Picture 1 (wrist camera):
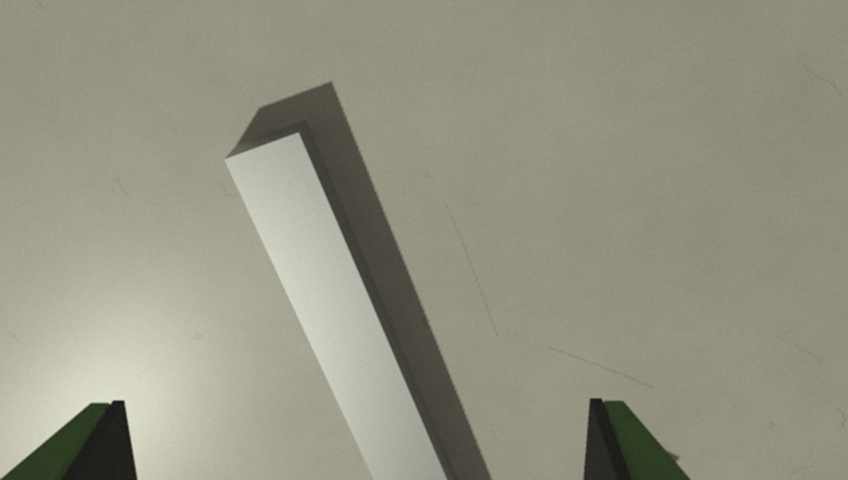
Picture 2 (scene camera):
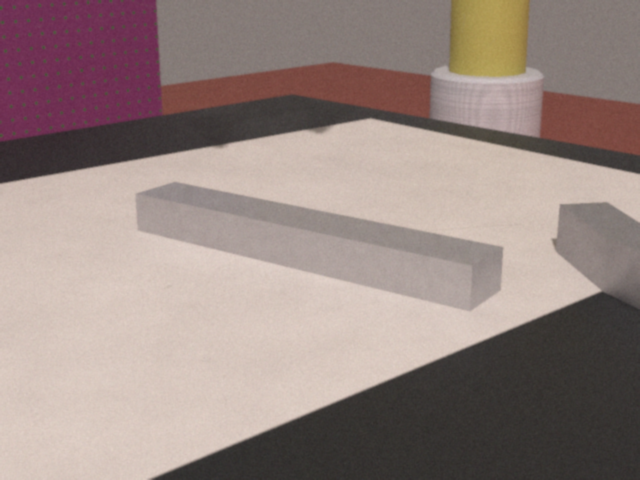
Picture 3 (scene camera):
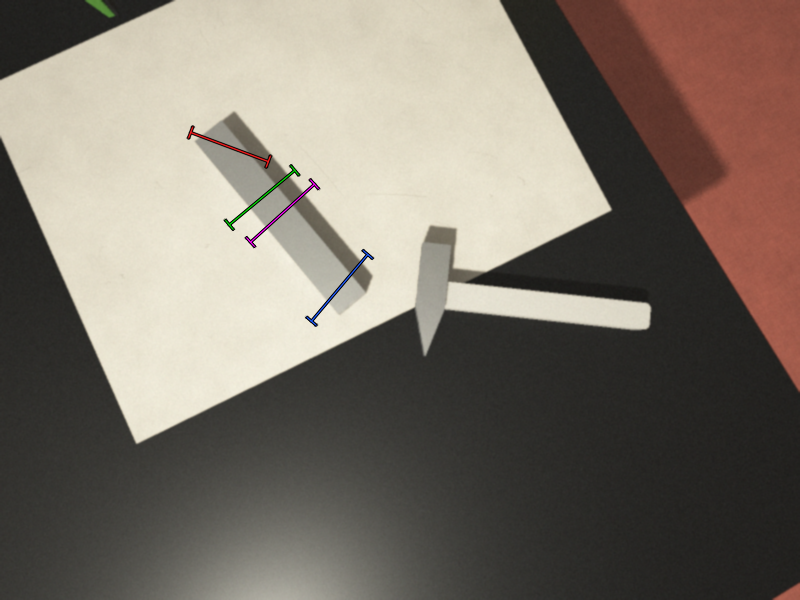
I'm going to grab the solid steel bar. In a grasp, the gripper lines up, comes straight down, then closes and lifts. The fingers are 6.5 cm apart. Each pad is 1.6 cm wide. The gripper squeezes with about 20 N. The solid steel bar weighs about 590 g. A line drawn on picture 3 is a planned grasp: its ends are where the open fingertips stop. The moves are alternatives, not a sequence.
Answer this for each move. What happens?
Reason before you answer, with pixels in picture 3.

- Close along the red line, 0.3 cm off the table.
Open fingertips: [190, 132] and [268, 161]
Way in: clear.
The fingers overlap it by 1.4 cm from their tips.
They meet a corner or a slope.
That's too steep for friction to hold.
Answer: It slips out as the fingers close.

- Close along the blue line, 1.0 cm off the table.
Open fingertips: [311, 321] and [367, 254]
Way in: clear.
The fingers overlap it by 0.8 cm from their tips.
Width at the pads: 2.8 cm
Once gripped, the pads press on it about 10° from head-on.
Weight: about 590 g
Center of mass: [281, 218], 6.9 cm horizontally from the middle of where it's gripped
That's more twist than the pads can resist.
Answer: It swings in the fingers, since they grip too far from its center of mass.
